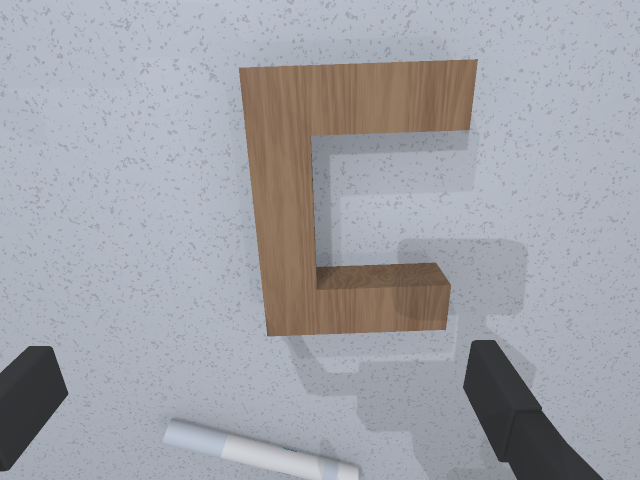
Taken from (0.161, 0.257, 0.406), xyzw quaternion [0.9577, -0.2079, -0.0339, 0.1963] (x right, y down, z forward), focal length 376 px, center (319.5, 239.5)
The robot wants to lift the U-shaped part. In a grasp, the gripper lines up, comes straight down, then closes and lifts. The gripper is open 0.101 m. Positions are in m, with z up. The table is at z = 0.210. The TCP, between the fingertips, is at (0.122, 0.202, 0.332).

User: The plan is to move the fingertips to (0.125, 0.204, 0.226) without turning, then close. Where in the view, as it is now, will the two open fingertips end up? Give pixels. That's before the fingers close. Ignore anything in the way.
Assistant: (193, 216) and (393, 214)

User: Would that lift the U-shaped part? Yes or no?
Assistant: Yes
